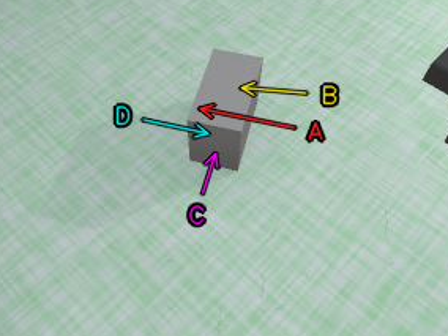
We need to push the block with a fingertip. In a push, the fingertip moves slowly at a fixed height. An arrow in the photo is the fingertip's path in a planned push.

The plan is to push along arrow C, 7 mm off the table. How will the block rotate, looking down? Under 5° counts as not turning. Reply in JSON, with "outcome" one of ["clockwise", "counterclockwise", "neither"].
{"outcome": "neither"}
